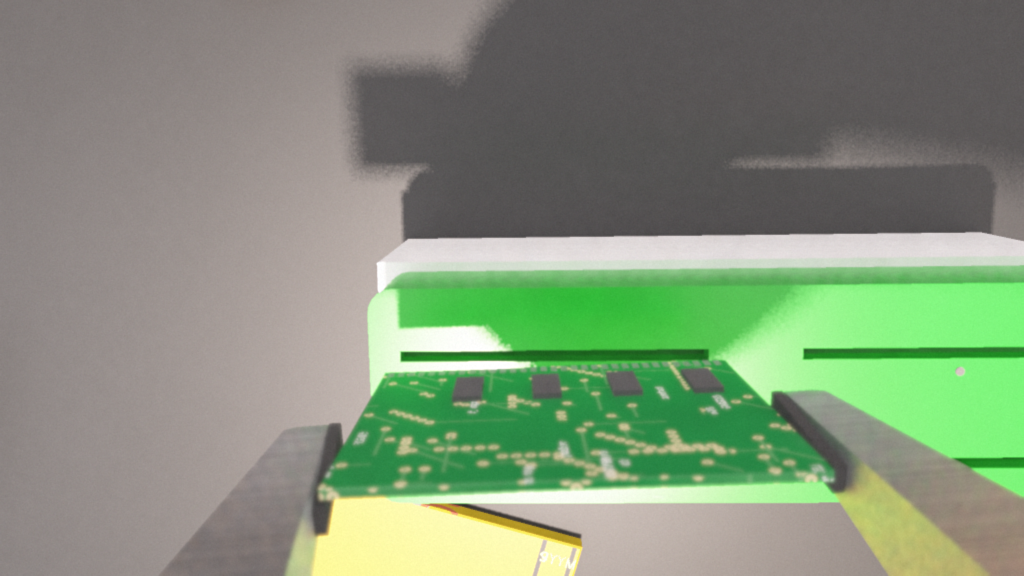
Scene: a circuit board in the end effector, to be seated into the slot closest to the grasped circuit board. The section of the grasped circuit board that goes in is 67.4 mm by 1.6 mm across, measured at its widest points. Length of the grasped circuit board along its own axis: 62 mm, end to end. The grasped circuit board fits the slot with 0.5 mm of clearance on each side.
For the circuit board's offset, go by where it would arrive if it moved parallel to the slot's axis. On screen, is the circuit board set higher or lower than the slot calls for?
higher
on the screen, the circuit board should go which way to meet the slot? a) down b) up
a
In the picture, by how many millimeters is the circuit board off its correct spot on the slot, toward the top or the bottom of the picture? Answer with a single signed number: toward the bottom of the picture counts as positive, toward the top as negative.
-2.1 mm
